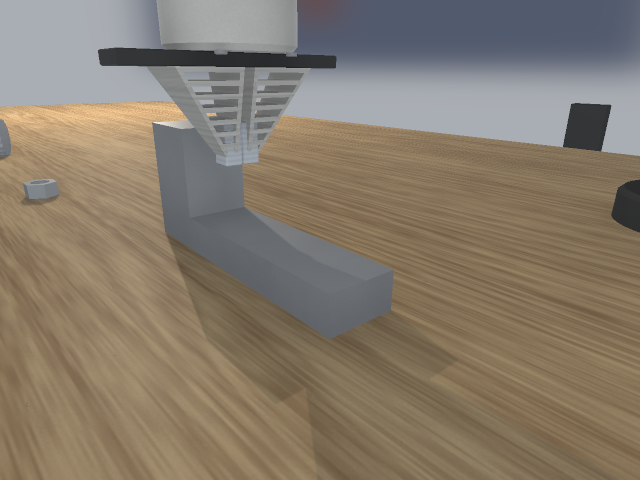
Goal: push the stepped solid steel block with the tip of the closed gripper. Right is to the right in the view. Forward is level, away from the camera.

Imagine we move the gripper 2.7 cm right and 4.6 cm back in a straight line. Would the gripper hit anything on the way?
No
